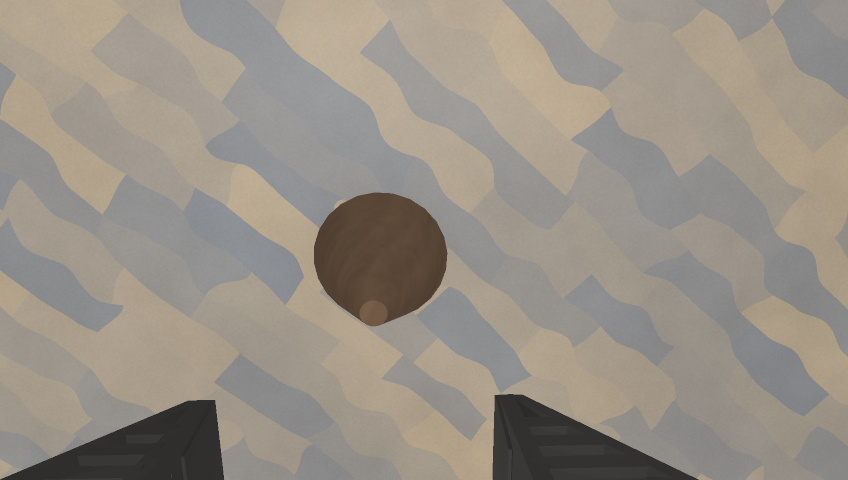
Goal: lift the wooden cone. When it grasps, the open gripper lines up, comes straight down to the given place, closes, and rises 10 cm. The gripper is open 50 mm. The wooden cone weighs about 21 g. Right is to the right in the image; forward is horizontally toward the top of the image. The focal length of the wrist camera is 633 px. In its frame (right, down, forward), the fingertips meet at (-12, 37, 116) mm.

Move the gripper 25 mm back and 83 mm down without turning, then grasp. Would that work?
No
